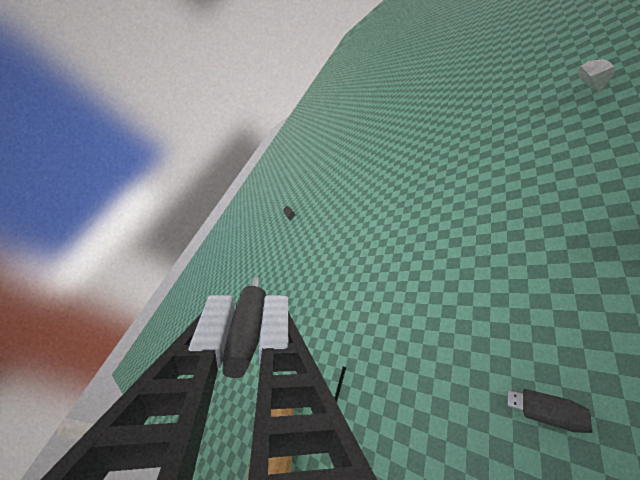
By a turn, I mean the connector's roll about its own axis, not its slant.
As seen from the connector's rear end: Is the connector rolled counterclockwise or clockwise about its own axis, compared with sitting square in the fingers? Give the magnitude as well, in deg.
Clockwise, 18.1°
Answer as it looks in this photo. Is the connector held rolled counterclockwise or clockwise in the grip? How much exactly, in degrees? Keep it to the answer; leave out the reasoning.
Clockwise, 18.1°
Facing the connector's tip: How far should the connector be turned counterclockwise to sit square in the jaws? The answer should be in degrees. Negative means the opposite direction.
-18.1
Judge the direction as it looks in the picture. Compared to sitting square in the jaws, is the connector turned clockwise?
Yes
